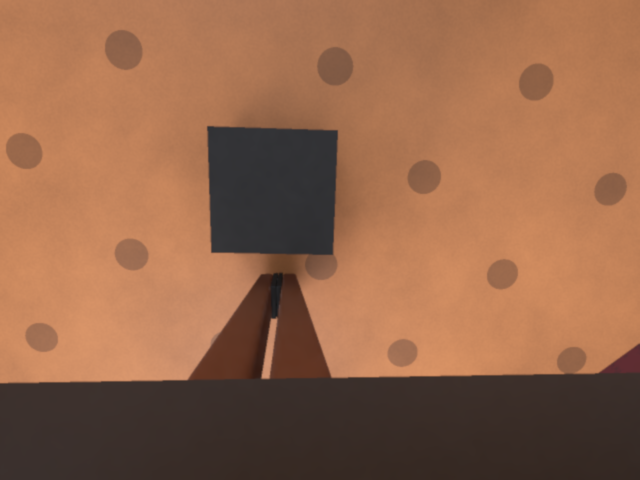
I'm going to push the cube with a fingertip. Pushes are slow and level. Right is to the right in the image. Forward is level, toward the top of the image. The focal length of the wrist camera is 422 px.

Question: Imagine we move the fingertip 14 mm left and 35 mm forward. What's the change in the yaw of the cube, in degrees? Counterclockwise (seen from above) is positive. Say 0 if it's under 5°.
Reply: -21
